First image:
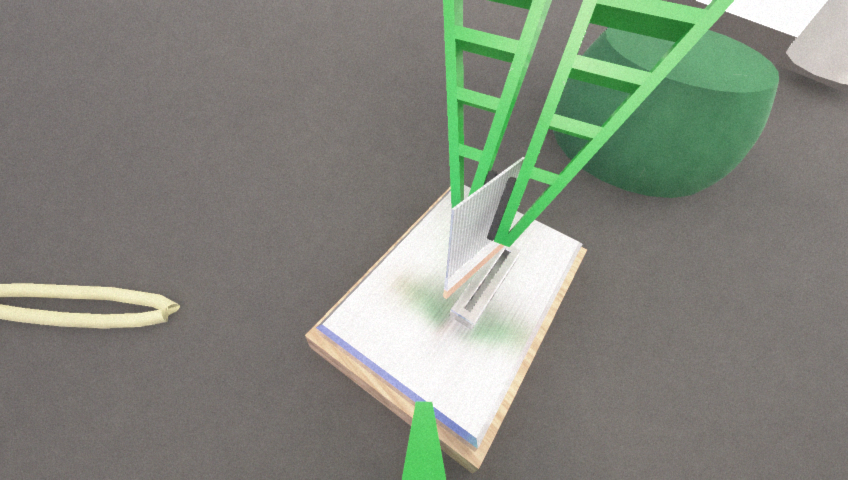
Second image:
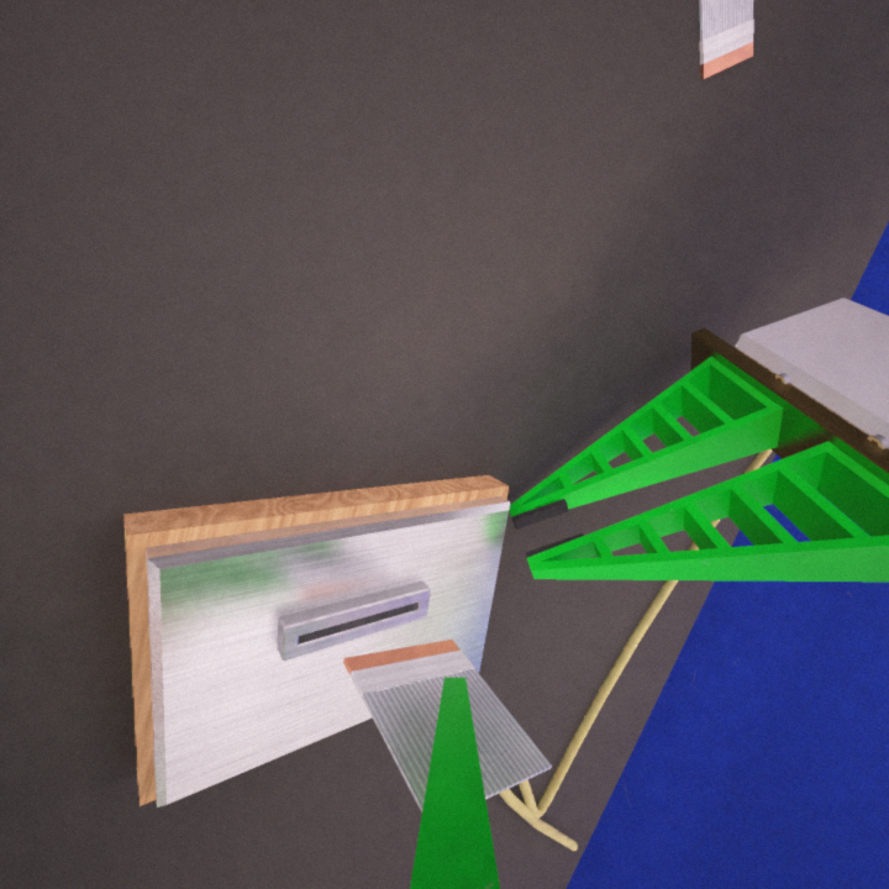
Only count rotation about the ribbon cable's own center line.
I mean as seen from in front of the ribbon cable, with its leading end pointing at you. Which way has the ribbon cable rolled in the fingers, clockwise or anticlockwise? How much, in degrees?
20° anticlockwise
